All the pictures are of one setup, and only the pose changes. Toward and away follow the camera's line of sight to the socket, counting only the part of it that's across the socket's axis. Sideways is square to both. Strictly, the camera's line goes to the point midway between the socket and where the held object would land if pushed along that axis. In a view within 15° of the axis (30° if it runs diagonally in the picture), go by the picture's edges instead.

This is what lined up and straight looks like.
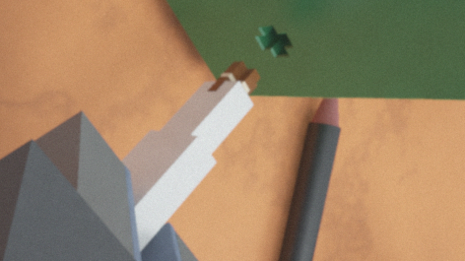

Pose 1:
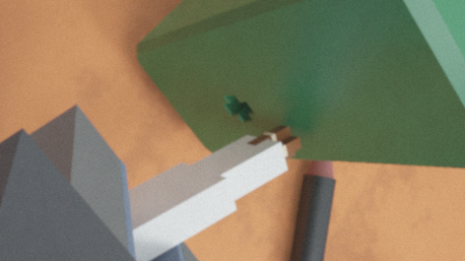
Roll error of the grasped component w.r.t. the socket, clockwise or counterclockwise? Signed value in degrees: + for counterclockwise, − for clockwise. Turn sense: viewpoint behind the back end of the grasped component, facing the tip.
-7
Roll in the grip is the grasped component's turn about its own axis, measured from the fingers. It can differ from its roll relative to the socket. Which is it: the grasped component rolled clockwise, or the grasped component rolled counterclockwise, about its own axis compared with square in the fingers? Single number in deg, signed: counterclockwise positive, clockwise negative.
1
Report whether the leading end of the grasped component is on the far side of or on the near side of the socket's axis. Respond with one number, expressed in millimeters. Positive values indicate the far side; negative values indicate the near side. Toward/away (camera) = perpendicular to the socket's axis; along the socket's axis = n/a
-5.2
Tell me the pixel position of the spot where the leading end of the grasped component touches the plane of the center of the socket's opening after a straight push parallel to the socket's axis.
(293, 133)

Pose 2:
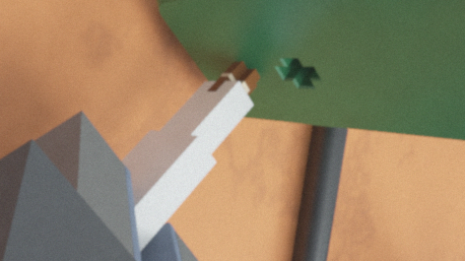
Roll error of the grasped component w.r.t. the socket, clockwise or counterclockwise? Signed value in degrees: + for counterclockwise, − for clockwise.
4
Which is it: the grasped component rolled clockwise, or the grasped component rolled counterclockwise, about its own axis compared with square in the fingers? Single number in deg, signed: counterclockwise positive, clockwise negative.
0
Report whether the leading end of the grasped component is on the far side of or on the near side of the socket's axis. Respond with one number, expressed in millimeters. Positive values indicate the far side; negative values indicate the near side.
7.4
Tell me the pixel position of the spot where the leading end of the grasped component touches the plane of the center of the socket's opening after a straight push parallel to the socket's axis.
(247, 71)

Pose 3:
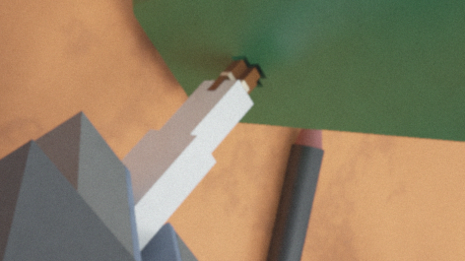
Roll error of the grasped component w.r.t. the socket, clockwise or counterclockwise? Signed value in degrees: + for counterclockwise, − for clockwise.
0
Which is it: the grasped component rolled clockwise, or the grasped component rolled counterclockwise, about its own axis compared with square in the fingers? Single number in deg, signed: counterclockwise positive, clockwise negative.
0
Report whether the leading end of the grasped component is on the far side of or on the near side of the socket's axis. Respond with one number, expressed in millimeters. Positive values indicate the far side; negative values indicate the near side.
0.2
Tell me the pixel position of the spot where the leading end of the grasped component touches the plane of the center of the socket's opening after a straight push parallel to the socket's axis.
(246, 71)

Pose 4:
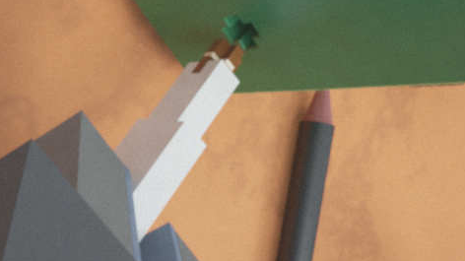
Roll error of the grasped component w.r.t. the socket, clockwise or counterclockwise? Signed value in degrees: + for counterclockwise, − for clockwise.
-2
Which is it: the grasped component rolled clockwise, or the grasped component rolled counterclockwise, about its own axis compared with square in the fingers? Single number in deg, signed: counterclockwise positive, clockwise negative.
1
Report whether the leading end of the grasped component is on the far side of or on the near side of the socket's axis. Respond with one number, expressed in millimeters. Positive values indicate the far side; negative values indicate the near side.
3.1
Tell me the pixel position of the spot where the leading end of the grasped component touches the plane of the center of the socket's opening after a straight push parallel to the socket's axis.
(236, 42)

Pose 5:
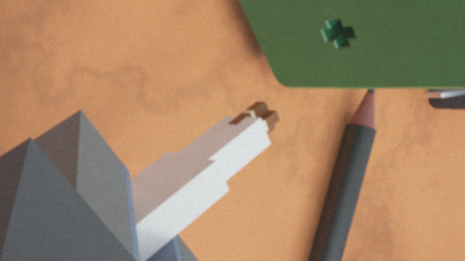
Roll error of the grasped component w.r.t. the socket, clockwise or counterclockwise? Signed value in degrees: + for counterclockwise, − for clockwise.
0
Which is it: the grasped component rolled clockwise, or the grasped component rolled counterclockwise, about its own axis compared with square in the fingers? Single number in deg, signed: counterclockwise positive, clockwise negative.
0
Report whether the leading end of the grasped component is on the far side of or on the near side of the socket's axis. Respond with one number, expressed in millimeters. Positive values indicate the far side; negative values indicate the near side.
-1.8
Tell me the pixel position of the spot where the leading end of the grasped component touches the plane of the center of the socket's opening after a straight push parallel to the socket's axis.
(347, 33)

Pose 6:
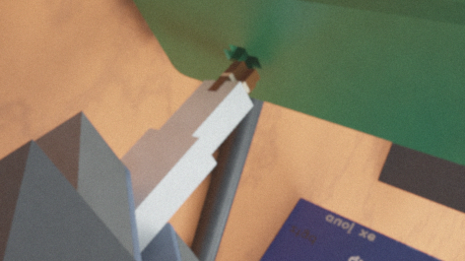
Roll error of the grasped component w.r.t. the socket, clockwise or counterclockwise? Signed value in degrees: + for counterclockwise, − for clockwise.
17
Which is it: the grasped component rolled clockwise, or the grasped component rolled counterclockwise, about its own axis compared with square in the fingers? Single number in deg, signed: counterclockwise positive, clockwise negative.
-4
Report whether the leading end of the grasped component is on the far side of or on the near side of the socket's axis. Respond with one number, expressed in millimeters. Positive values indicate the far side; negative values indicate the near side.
0.3
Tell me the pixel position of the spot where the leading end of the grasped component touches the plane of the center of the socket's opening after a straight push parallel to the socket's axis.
(251, 65)
